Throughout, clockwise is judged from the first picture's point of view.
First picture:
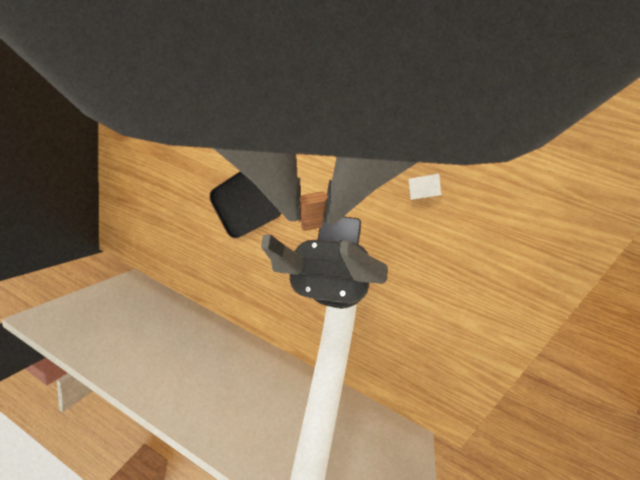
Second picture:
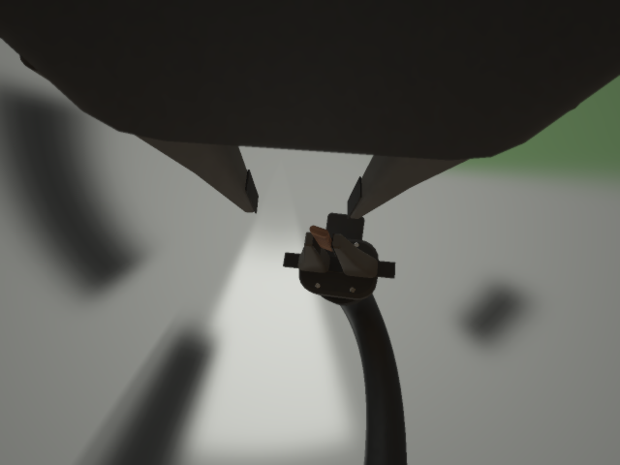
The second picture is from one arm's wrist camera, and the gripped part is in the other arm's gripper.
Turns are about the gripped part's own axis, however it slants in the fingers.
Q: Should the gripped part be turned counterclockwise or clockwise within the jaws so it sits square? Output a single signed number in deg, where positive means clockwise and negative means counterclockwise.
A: +15
